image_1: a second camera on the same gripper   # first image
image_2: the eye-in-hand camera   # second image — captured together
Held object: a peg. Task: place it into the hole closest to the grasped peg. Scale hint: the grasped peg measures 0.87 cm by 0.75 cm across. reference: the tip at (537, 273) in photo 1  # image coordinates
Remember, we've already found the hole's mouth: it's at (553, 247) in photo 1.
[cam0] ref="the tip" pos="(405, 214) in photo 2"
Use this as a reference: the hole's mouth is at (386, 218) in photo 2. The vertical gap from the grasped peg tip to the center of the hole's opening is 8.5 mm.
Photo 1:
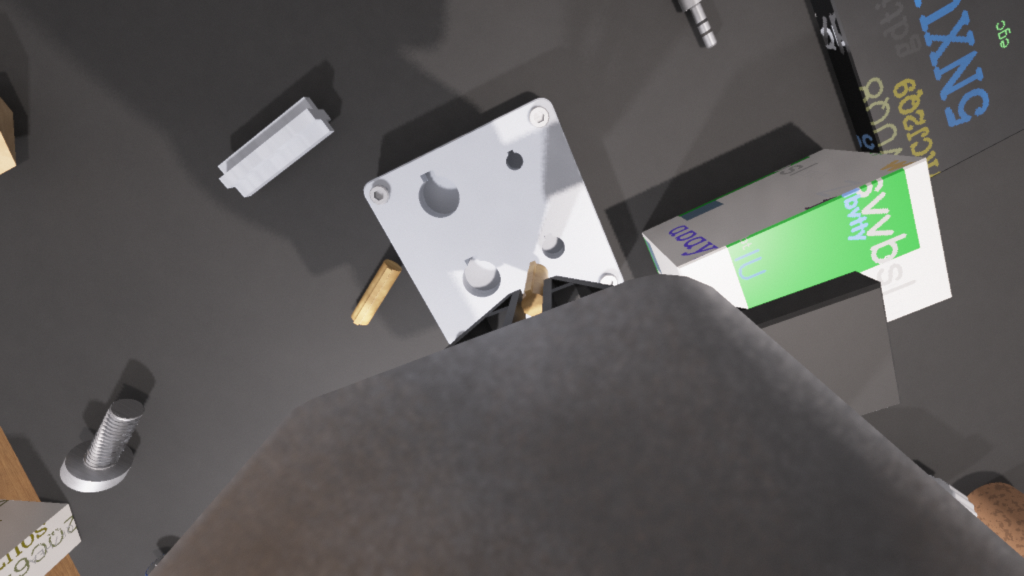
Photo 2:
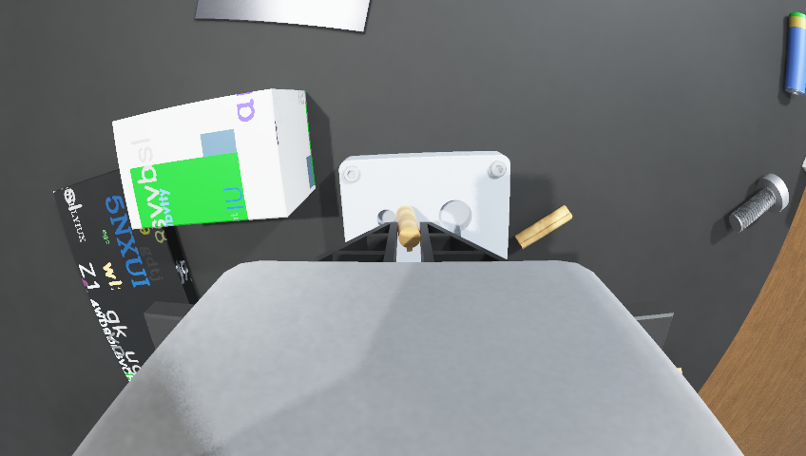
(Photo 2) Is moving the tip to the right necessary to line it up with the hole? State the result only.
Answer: no
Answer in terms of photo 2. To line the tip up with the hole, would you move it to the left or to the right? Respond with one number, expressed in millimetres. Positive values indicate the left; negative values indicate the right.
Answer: 7
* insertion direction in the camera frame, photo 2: [0.01, -0.31, 0.95]
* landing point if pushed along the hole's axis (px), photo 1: (537, 266)
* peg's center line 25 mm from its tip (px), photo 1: (534, 301)
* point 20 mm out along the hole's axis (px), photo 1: (556, 263)
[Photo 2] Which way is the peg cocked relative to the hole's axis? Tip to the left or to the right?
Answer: left
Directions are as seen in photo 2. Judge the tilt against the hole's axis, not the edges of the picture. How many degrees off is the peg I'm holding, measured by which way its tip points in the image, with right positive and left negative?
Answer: -3.4°
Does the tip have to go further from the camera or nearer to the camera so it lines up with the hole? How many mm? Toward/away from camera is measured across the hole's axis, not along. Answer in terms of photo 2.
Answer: further, 5 mm
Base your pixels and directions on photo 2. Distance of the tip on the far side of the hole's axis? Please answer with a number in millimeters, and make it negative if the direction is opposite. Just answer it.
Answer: -5
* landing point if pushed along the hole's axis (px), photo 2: (405, 208)
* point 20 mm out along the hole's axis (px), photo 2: (383, 234)
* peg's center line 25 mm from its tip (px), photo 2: (409, 235)
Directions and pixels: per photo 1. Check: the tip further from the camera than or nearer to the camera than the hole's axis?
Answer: further
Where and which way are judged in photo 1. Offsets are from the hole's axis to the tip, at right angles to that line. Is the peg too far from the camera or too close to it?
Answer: Too far from the camera, by 6 mm.
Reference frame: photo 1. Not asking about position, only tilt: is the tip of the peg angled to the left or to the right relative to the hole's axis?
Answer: right
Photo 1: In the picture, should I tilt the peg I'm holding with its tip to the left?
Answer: Yes
